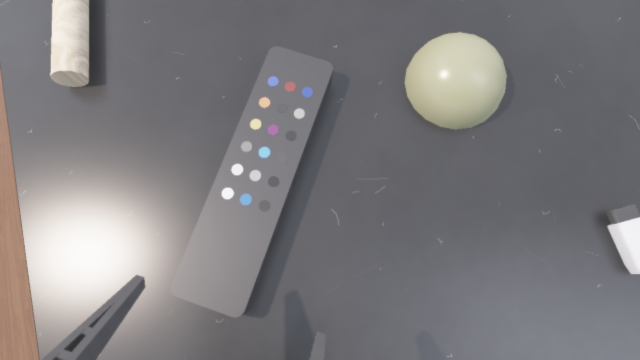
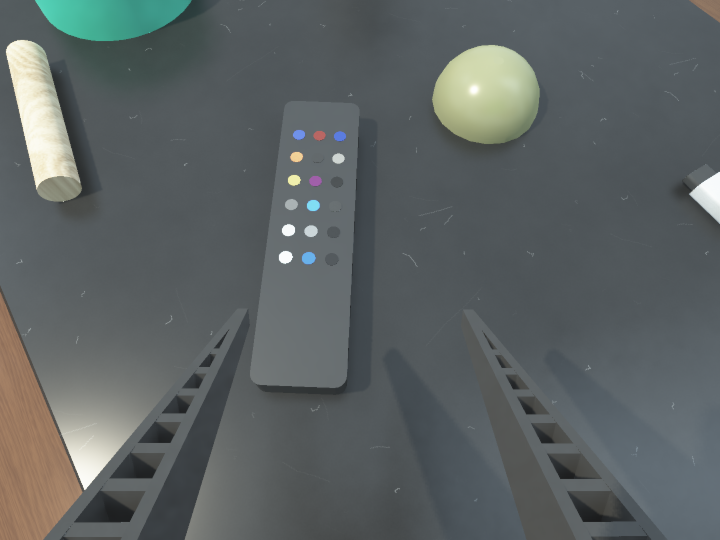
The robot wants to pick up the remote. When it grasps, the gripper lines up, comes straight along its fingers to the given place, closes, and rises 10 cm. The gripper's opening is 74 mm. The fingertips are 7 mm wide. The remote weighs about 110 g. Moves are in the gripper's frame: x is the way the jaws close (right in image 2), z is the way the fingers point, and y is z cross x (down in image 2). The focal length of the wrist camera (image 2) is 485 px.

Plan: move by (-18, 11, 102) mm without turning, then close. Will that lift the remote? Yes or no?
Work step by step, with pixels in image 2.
Open fingertips: (254, 235) and (390, 236)
Their height above the table: 12 mm
Way in: clear.
The fingers overlap it by 14 mm from their tips.
Width at the pads: 45 mm
Once gripped, the pads press on it head-on.
Weight: about 110 g
Center of mass: (312, 233)
The pads can hold that.
Answer: Yes
